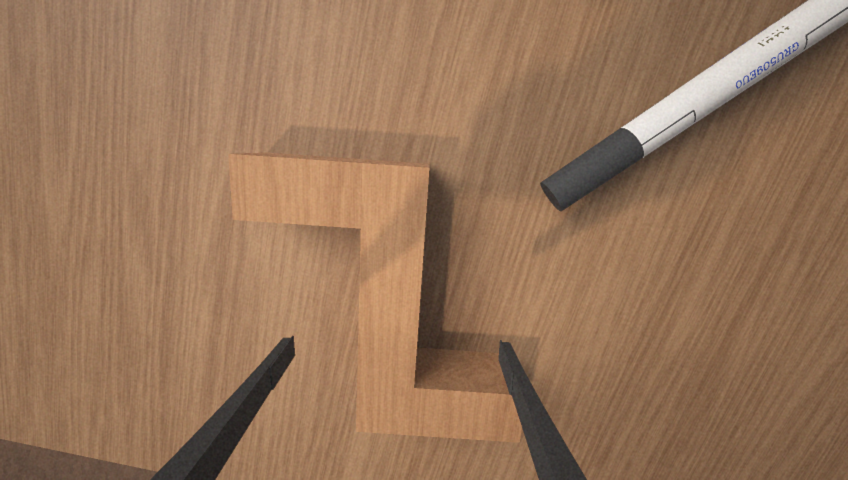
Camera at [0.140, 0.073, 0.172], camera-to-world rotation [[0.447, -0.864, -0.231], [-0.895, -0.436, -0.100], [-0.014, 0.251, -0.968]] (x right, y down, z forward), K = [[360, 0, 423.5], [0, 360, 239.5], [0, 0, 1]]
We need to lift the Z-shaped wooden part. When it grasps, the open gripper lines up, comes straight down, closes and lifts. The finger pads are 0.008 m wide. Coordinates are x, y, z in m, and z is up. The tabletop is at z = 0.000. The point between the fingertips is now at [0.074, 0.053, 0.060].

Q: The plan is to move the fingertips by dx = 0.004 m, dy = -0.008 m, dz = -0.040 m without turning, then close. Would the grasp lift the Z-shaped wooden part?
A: Yes.
